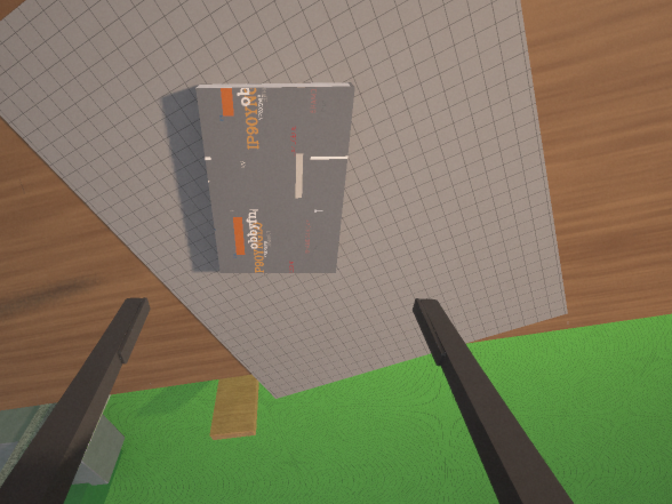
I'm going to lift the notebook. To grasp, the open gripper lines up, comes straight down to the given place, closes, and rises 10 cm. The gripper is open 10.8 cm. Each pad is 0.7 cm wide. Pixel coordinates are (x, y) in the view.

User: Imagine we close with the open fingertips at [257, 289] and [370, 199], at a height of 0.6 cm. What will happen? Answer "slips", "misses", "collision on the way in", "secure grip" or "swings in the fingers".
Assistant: slips
